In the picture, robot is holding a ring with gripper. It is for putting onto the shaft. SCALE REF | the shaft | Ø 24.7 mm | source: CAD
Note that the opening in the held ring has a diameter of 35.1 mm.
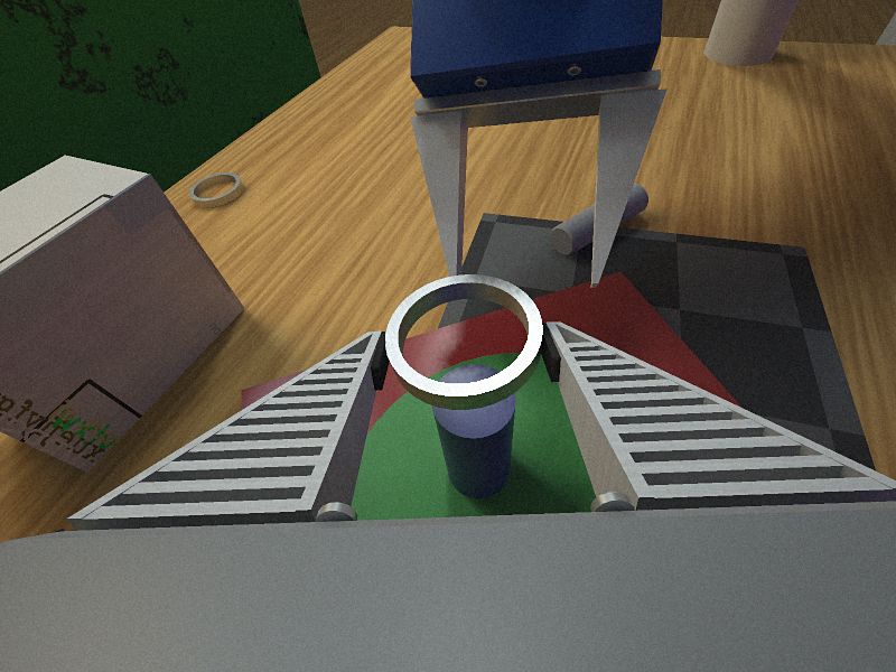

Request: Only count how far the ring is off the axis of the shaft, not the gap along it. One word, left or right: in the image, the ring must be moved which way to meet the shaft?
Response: right

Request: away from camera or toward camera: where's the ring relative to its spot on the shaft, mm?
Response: away from camera, 9.1 mm

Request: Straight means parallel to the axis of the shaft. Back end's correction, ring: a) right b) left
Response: a

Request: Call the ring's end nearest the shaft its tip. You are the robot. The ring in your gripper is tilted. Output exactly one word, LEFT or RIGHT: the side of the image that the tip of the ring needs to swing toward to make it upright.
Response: LEFT
